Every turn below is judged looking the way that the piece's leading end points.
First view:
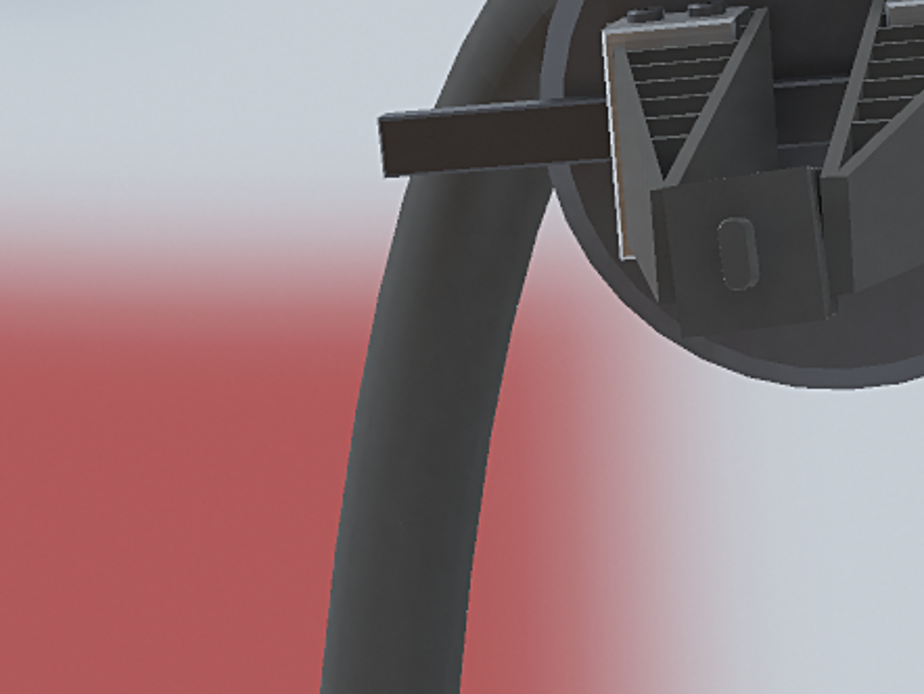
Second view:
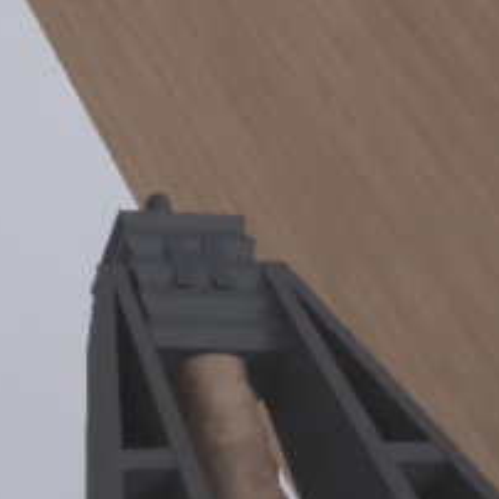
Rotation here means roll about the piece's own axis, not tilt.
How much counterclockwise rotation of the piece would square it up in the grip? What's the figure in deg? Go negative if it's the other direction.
+5
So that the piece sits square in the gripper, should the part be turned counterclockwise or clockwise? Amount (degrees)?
Counterclockwise, 5 deg
